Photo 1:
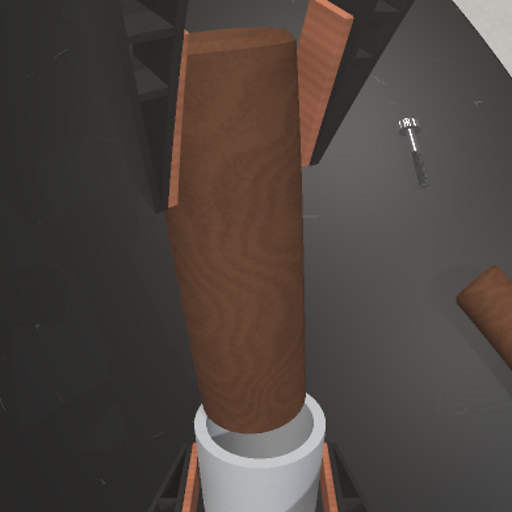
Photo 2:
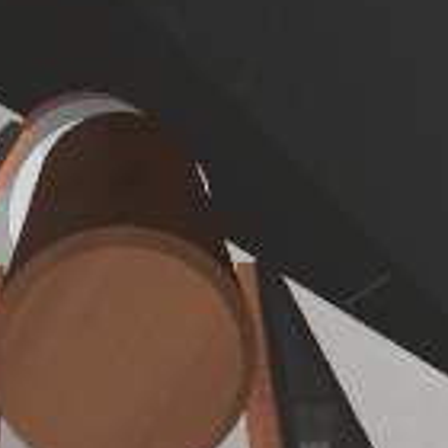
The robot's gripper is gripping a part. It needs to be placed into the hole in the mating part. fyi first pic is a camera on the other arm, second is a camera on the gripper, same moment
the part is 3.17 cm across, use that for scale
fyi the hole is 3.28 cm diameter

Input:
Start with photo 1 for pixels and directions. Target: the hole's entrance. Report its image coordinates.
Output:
[260, 420]
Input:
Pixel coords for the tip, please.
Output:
[254, 399]
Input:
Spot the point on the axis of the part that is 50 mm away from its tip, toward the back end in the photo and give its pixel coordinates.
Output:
[238, 256]
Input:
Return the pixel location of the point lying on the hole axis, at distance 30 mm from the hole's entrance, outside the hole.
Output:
[260, 336]
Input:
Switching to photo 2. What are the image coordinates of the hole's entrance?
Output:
[110, 215]
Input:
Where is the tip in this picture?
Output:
[119, 191]
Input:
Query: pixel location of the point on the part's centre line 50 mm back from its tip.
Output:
[120, 252]
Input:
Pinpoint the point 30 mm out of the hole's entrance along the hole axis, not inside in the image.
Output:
[128, 245]
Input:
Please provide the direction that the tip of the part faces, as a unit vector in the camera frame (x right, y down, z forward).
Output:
[-0.03, -0.27, 0.96]
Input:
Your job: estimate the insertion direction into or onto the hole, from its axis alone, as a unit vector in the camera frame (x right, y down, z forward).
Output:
[-0.13, -0.23, 0.96]
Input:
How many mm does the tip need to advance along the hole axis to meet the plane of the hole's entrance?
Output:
4 mm
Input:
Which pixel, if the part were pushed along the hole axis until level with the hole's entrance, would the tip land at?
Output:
[117, 188]
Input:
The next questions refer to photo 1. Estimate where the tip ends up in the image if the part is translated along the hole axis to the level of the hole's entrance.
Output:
[254, 408]
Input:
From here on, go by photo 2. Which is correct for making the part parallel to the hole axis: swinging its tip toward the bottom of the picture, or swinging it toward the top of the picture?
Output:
down
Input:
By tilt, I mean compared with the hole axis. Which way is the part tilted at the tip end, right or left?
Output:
Right
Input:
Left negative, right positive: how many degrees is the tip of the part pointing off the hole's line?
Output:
6°
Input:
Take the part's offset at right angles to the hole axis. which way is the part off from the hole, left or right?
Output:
right
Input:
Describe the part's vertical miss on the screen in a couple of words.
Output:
Too far up
